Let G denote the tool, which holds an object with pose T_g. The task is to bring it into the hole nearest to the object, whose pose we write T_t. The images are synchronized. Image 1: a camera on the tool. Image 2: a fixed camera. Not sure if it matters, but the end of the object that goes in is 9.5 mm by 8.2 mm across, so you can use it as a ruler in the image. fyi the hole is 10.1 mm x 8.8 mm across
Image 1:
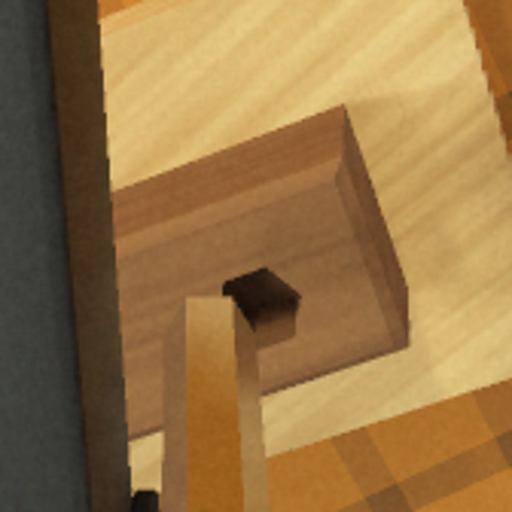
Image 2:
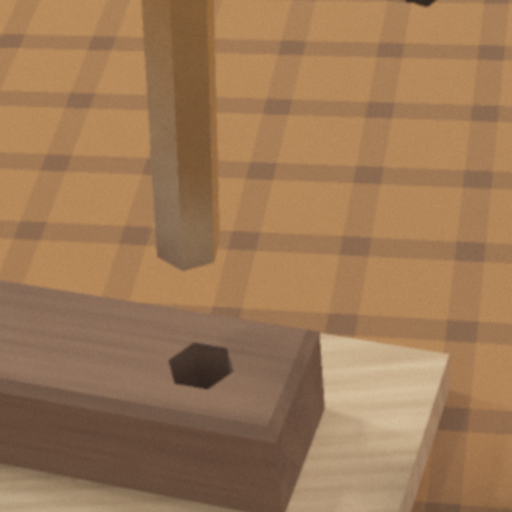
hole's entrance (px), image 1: [259, 310]
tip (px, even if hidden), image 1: [209, 333]
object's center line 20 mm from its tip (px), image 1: [212, 427]
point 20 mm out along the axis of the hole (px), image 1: [250, 394]
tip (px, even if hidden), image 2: [188, 251]
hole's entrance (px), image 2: [200, 365]
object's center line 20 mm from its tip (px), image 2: [183, 142]
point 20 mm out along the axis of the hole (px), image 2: [186, 262]
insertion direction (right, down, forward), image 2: [0.11, 0.75, 0.66]
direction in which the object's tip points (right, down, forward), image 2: [0.04, 0.71, 0.70]
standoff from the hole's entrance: 16.4 mm
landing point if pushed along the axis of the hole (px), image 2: [199, 334]
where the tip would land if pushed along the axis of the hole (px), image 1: [220, 266]
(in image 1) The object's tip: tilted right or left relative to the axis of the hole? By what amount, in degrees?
4.8° left
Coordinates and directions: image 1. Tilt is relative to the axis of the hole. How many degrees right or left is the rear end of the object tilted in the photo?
4.8° right.
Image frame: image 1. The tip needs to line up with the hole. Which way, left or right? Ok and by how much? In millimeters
4.9 mm right
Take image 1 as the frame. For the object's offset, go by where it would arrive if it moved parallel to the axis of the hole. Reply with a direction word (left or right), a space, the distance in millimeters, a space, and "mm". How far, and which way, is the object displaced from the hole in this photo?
left 4.9 mm
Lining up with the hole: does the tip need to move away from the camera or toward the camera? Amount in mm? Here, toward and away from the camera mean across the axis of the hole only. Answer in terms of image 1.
4.2 mm away
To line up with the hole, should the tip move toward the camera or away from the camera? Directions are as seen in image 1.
away
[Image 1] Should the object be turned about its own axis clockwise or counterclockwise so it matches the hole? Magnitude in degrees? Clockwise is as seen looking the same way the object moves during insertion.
21.5° counterclockwise
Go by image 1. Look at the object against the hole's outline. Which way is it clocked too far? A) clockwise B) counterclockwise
A
